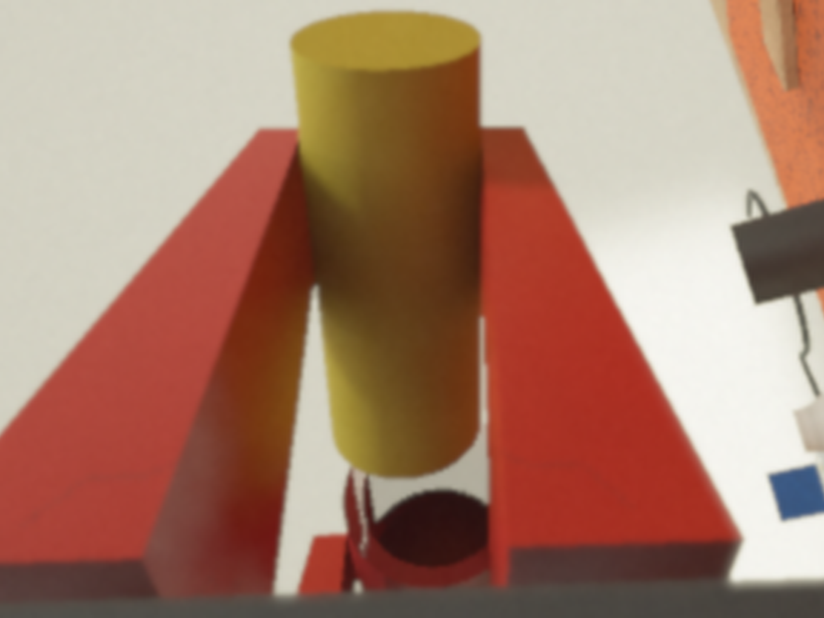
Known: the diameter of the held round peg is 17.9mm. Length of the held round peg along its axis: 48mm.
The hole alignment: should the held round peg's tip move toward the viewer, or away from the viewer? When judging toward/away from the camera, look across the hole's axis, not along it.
toward
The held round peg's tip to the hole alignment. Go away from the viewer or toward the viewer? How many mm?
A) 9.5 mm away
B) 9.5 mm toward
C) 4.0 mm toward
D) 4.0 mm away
C
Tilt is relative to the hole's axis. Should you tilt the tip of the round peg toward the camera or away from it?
away
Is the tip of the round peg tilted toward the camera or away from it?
toward
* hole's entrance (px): (435, 492)
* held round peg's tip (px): (407, 422)
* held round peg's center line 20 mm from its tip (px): (399, 284)
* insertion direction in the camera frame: [-0.03, 0.70, 0.71]
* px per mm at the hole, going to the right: 7.9
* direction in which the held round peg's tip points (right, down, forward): [-0.01, 0.88, 0.47]
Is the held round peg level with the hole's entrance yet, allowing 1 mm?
no
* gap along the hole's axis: 10.9 mm
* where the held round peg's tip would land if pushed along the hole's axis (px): (410, 465)
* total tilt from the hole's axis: 17°
